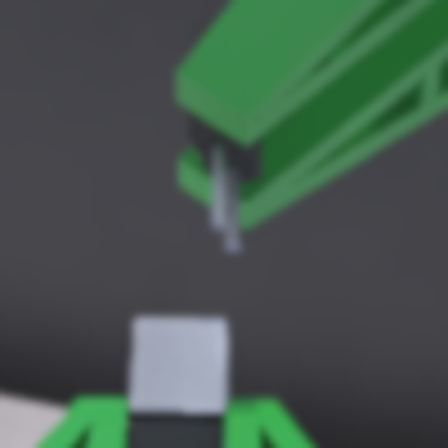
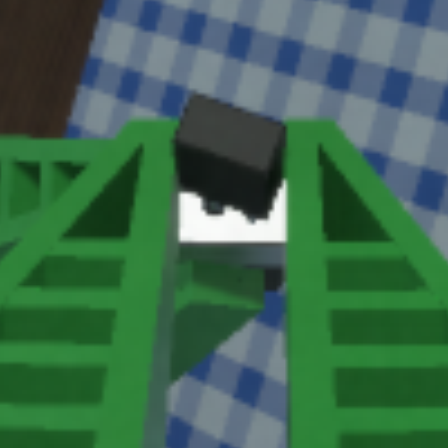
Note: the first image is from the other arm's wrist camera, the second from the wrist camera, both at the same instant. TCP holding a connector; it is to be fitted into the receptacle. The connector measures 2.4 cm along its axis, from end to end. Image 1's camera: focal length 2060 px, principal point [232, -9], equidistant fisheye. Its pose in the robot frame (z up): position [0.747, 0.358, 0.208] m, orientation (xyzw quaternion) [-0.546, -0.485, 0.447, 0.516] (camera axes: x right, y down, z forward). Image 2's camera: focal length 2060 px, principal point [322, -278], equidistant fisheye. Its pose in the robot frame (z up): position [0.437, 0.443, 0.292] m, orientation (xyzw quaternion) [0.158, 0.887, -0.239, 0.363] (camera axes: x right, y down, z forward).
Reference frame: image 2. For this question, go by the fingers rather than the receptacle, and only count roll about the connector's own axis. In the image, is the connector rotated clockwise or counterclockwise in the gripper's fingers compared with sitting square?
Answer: clockwise
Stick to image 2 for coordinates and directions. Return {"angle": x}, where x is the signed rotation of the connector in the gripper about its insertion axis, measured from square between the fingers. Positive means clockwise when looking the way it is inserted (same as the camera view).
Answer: {"angle": 20}
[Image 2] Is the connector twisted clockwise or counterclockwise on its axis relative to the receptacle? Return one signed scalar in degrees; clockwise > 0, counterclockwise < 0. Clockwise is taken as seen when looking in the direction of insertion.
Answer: +20
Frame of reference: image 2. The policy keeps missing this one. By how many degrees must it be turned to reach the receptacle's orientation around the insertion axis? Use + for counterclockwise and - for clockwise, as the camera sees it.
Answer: 20°
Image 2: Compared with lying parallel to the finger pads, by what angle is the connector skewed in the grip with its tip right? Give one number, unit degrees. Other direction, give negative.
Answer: 0
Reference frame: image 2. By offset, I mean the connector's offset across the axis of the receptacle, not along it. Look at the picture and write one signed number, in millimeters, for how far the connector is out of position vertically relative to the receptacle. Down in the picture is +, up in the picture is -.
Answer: +3 mm
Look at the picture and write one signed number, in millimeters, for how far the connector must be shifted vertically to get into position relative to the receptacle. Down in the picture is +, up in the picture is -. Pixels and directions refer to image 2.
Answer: -3 mm
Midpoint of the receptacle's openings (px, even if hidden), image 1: [182, 354]
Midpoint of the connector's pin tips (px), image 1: [226, 236]
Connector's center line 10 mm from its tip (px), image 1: [226, 151]
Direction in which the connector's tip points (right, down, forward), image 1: [0.00, 0.72, -0.69]
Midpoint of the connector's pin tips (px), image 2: [233, 209]
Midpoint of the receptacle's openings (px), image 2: [232, 205]
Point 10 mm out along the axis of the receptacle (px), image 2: [235, 180]
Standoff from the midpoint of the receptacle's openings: 13 mm
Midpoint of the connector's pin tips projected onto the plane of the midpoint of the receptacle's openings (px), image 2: [231, 240]
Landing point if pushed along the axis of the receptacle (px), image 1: [222, 354]
